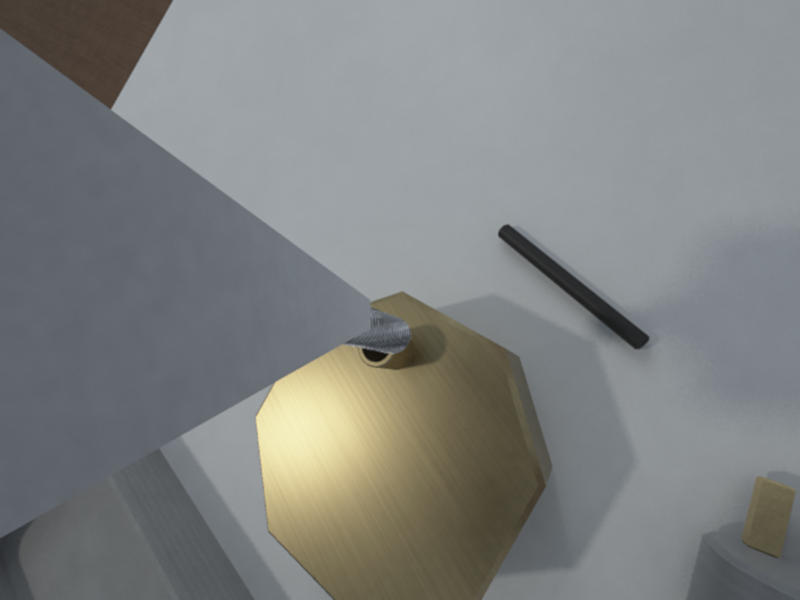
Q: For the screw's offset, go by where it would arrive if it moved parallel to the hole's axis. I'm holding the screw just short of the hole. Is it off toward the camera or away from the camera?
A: It's off toward the camera.
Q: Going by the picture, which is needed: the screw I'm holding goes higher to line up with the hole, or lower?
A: lower
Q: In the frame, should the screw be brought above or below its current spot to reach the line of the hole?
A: Below
